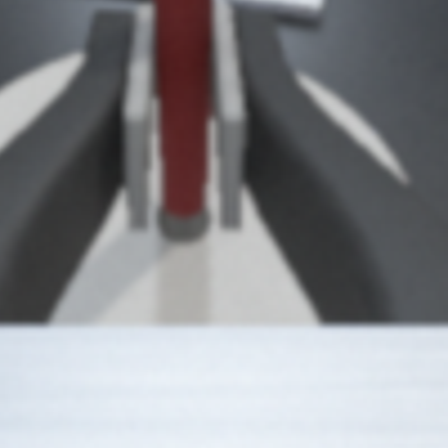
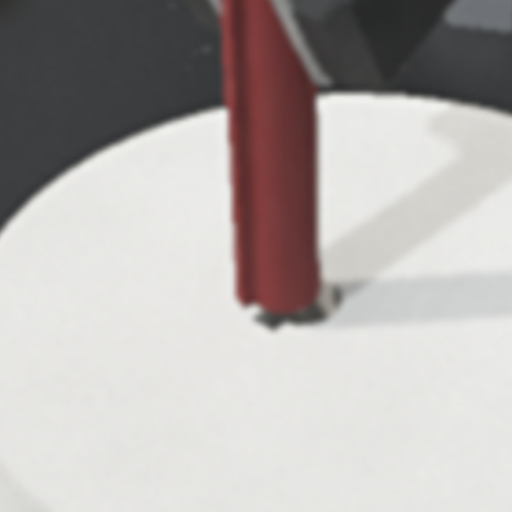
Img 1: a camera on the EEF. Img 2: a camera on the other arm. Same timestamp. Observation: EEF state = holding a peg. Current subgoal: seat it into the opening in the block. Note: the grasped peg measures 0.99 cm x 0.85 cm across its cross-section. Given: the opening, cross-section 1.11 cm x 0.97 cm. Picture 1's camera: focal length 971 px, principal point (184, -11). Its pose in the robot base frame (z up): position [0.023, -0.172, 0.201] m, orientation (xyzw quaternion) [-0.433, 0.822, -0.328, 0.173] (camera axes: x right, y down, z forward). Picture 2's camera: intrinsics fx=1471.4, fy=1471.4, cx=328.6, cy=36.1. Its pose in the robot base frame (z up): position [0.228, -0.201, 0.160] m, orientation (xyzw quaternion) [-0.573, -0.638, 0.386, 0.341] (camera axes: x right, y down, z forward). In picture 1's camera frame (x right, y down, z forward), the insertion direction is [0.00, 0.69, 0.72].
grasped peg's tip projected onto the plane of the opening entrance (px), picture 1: (184, 205)
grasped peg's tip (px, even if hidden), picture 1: (184, 198)

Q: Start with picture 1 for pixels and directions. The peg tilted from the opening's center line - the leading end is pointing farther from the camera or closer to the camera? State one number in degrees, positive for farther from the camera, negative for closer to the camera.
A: 0.0
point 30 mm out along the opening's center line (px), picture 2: (294, 71)
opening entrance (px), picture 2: (299, 298)

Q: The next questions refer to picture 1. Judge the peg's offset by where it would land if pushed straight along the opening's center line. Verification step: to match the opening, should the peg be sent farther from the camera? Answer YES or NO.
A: NO

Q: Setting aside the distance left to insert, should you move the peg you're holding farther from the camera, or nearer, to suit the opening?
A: Nearer
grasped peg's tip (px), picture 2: (283, 293)
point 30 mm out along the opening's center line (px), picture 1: (183, 113)
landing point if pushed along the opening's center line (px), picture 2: (284, 308)
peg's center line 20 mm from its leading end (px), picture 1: (184, 130)
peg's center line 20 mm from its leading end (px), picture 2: (279, 143)

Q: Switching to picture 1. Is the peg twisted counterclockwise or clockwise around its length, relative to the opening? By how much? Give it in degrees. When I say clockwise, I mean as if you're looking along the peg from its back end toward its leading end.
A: 21.3° clockwise

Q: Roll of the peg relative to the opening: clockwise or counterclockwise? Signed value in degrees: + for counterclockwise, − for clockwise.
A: -21.3
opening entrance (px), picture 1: (183, 218)
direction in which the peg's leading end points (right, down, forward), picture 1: [0.00, 0.69, 0.72]
